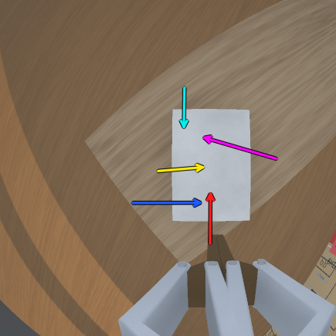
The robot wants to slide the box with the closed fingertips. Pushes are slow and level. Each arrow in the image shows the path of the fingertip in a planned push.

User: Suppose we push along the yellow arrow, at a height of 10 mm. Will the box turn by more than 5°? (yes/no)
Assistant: no
